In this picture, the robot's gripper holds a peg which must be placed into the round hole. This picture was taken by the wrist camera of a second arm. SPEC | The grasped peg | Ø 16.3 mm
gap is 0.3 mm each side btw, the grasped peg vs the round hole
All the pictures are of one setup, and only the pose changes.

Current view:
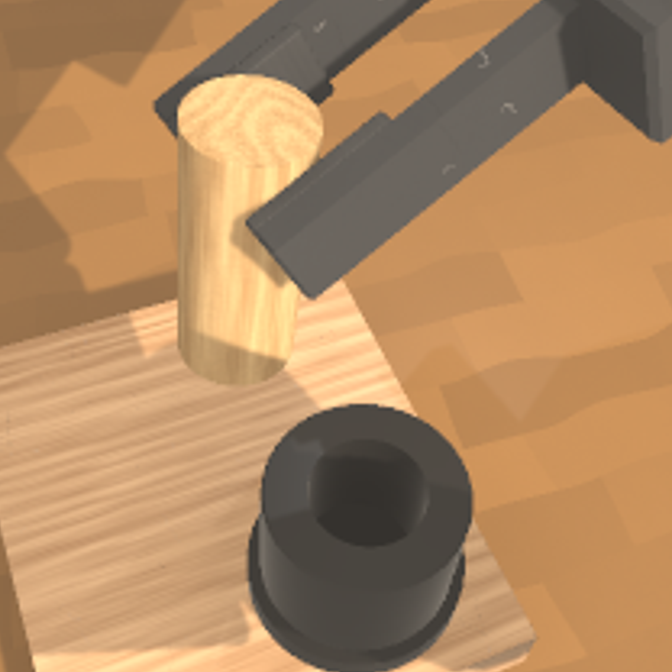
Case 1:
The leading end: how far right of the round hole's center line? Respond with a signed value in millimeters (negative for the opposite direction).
-19.7

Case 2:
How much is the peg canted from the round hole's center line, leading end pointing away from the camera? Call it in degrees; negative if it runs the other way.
-2.0

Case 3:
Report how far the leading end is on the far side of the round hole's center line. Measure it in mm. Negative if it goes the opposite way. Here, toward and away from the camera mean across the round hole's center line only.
17.5

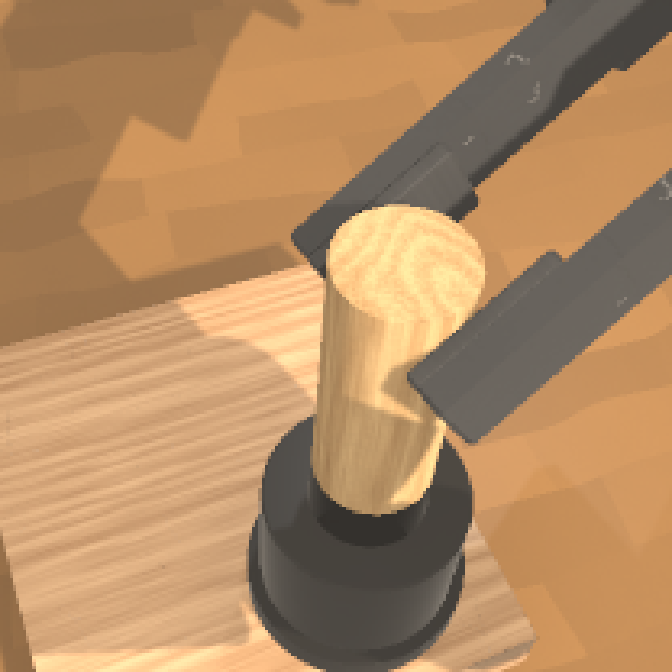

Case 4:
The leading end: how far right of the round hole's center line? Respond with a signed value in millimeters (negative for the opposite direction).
0.0

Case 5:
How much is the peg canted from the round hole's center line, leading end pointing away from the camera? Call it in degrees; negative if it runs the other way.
0.0

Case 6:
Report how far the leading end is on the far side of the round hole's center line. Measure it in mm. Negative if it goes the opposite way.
0.0

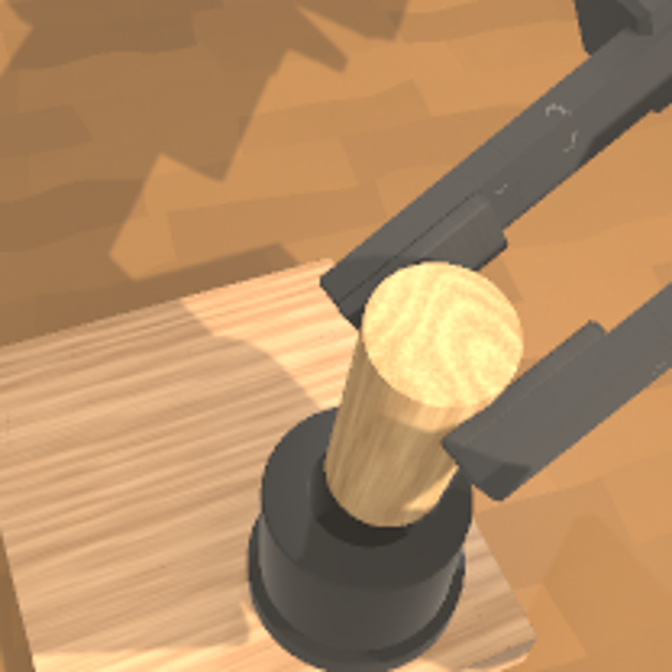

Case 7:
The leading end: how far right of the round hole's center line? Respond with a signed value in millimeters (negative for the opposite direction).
1.8

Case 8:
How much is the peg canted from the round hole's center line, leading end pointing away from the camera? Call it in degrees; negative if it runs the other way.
9.6

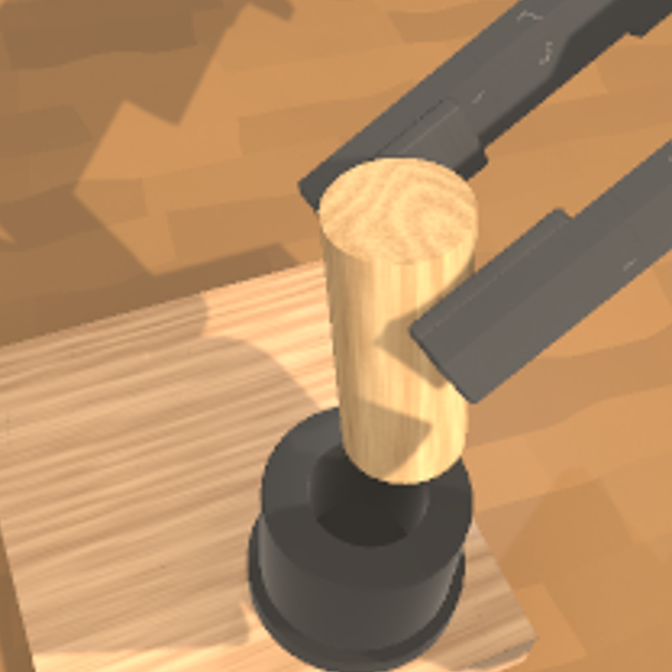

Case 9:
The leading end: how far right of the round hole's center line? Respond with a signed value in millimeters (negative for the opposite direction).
3.3

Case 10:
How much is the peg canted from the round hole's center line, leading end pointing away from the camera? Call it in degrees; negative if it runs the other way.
-1.8

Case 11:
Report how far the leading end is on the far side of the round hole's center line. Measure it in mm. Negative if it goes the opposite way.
3.1

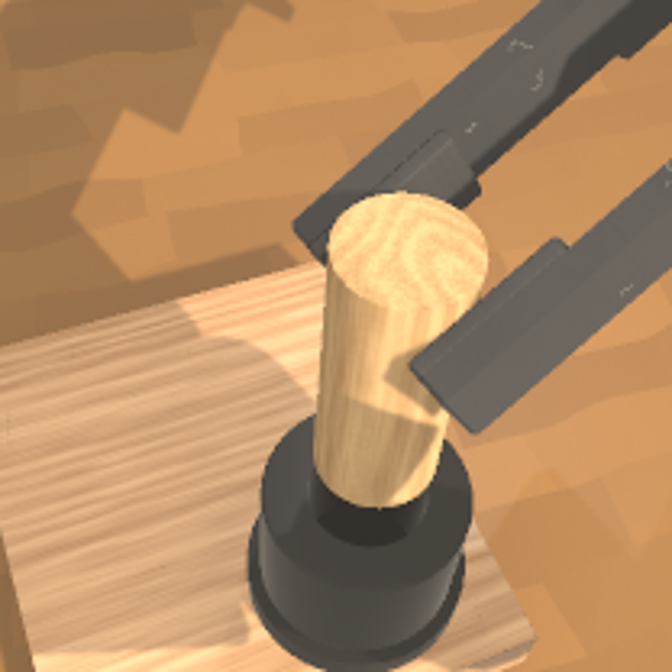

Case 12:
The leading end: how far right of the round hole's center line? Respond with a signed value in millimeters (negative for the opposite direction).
0.1

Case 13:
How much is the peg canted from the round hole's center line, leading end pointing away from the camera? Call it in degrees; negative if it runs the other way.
-0.2

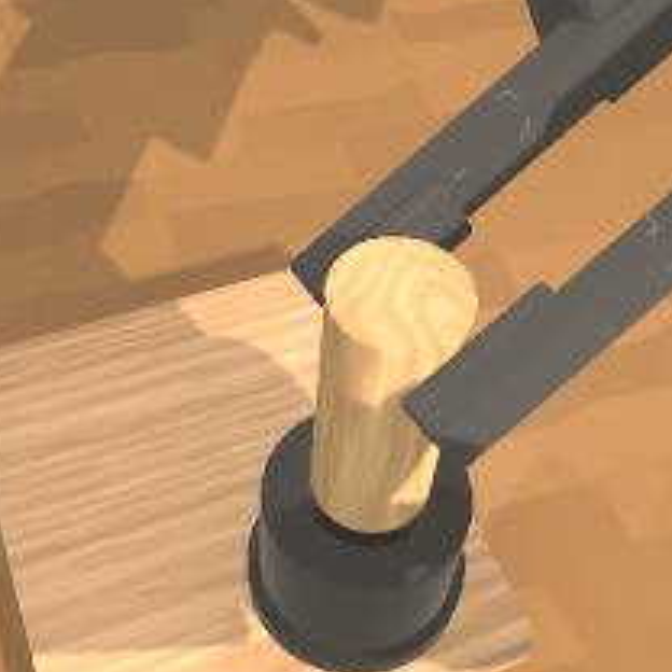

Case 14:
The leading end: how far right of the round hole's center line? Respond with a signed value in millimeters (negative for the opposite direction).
0.0

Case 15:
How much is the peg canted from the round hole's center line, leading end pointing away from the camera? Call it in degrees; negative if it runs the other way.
0.0

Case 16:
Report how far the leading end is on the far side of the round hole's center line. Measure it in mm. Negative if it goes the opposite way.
0.0
